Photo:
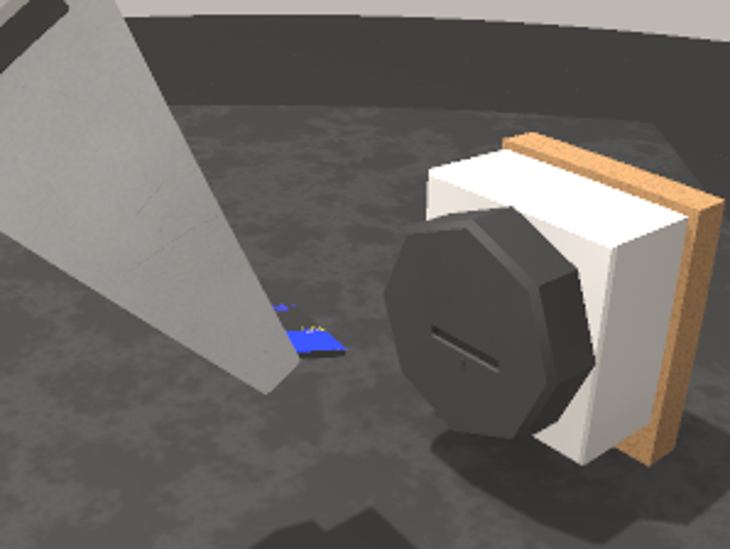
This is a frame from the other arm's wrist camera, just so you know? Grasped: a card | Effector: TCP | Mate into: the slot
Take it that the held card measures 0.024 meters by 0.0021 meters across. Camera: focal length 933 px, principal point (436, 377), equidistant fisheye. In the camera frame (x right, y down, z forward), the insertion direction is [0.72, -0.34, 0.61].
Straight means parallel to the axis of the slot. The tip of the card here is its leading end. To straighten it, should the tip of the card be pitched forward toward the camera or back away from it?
The tip should be pitched forward toward the camera.
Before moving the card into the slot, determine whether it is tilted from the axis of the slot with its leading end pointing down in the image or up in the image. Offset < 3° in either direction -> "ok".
down
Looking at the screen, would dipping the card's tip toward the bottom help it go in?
No
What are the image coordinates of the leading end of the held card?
(318, 329)
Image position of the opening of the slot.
(463, 347)
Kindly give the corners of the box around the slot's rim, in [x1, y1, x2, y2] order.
[432, 326, 497, 370]
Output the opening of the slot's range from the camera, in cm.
24.9 cm
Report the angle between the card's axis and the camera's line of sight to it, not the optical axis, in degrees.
54
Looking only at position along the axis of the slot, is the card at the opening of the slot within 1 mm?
no
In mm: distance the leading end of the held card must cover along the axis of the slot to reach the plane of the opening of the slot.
38.2 mm
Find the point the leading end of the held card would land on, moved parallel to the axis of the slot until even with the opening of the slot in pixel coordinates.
(432, 285)
